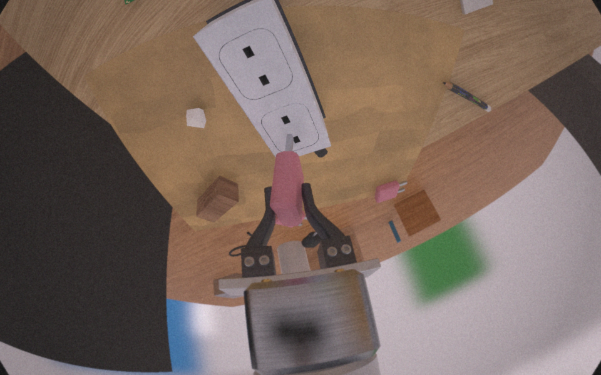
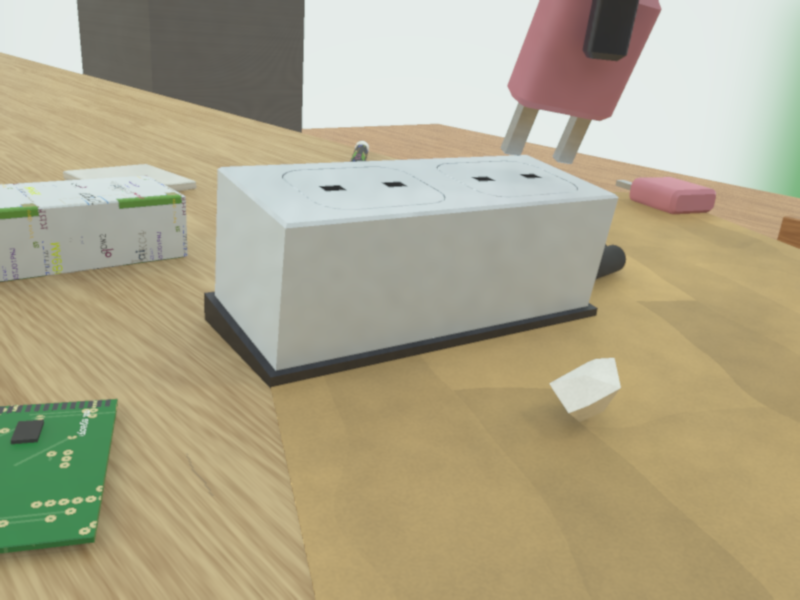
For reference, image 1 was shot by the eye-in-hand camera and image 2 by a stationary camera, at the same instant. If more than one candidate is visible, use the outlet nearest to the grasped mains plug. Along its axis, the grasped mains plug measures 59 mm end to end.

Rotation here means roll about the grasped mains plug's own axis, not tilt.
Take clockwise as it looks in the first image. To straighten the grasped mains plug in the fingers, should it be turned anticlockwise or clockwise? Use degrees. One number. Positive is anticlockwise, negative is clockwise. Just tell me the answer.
-11
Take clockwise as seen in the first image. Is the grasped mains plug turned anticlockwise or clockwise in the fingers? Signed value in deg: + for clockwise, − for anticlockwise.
-11
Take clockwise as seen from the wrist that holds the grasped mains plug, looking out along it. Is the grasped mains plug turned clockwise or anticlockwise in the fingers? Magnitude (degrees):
11° anticlockwise
